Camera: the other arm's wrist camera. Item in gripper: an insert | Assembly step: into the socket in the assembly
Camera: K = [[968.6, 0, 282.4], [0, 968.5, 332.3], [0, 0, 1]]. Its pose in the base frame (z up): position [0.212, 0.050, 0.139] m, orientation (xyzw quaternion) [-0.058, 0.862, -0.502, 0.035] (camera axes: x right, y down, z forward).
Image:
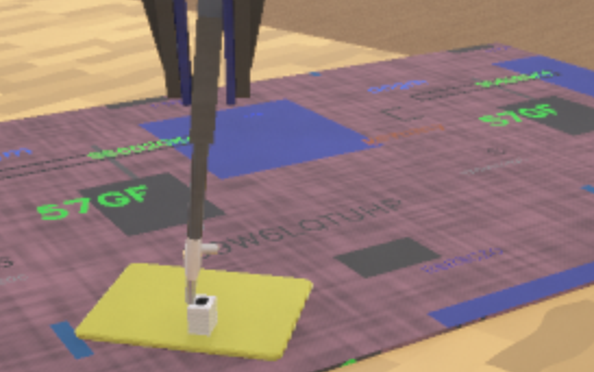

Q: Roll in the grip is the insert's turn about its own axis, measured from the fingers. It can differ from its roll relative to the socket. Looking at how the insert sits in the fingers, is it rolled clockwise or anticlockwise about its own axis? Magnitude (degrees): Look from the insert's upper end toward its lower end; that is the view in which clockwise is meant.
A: Unclear from this view: somewhere between 9 degrees clockwise and 48 degrees anticlockwise. A closer look or another angle would help.
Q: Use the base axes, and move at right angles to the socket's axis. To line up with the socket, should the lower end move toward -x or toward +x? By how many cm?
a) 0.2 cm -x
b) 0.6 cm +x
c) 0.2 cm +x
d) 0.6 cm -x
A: a
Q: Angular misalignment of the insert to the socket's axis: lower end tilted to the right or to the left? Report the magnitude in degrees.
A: left, 5 degrees
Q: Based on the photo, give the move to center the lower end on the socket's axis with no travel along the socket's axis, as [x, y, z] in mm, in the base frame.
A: [-2.0, -5.8, 0.0]
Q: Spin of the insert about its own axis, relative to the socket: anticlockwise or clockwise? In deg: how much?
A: Can't tell exactly from this view: probably between 13 degrees clockwise and 45 degrees anticlockwise. I'd look again from closer, or from another side.
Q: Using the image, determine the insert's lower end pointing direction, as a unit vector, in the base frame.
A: [0.15, -0.22, -0.96]
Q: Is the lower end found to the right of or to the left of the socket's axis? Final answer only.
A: left
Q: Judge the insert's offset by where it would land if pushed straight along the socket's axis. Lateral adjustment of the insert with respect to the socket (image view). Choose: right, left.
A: Right
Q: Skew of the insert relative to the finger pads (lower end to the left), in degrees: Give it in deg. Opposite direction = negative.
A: 6
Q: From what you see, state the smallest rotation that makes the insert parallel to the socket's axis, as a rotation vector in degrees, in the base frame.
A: [13, 9, 0]
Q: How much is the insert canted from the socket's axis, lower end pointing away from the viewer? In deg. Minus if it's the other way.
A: 15
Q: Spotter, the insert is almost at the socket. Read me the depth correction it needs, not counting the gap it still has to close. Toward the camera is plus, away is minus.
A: -5 mm
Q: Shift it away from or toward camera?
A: Away
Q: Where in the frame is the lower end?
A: (189,299)
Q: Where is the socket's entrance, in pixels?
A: (201,301)
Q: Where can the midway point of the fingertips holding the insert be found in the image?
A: (209,92)
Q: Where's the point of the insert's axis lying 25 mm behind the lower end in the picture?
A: (195,227)
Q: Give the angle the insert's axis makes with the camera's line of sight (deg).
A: 48 degrees
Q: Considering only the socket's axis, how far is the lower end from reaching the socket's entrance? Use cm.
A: 0.3 cm
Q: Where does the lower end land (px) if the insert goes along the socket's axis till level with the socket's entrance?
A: (190,310)
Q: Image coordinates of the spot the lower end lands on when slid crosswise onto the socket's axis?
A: (201,290)
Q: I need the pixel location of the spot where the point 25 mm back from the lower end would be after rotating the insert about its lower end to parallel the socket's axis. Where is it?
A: (185,215)
